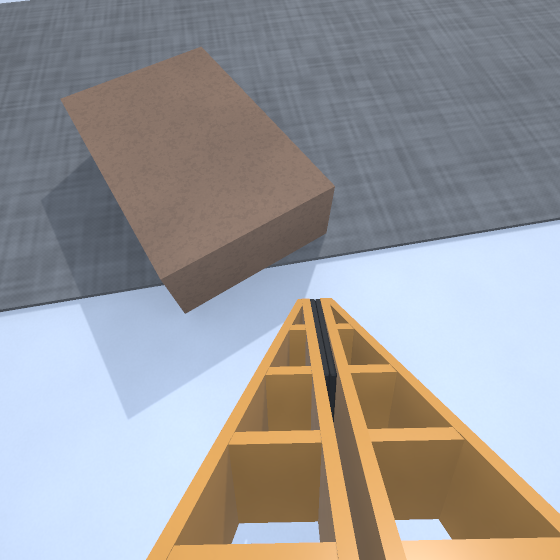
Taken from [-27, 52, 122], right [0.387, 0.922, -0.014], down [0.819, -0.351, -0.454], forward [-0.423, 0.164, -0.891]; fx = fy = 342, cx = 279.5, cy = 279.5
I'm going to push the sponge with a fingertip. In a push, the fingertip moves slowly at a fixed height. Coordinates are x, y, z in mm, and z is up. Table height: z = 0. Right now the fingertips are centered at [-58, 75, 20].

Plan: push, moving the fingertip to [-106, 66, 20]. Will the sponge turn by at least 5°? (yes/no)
no

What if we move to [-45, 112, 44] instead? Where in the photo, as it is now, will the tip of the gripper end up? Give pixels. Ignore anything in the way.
[477, 281]

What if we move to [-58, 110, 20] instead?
[410, 283]

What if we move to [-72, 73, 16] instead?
[290, 290]

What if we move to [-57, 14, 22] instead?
[119, 404]

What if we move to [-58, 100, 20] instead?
[384, 291]
